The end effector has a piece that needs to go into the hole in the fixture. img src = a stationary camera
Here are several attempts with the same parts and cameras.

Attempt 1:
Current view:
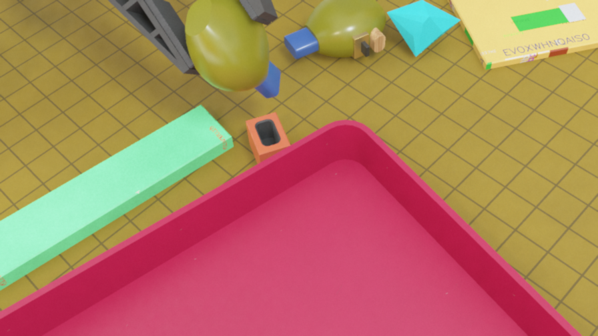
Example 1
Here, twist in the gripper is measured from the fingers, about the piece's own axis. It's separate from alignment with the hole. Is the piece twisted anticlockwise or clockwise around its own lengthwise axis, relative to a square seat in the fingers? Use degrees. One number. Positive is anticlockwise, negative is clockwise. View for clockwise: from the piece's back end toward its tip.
-27
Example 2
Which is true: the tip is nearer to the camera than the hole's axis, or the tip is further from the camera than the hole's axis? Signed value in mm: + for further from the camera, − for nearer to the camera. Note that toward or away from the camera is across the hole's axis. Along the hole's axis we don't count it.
7
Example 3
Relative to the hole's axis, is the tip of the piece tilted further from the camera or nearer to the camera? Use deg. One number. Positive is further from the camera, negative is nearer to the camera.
7
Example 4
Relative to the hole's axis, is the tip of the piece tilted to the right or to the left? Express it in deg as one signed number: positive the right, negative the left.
28
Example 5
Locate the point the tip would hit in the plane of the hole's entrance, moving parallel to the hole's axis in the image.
[277, 117]
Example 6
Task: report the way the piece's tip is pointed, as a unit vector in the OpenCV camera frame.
[0.50, 0.38, 0.78]

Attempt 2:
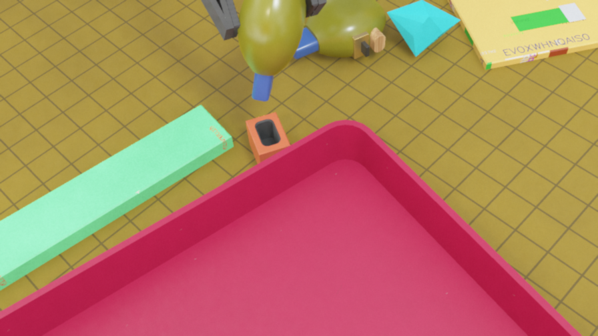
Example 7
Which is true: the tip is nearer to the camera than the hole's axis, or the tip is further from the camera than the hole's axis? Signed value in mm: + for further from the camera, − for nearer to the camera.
0
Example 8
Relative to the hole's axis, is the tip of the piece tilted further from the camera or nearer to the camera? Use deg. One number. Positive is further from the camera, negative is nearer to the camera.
-17
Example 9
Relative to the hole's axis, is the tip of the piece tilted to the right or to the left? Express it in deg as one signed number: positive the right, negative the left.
-15
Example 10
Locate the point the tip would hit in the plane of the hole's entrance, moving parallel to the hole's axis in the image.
[267, 132]
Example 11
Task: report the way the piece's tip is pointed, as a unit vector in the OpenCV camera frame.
[-0.16, 0.81, 0.57]
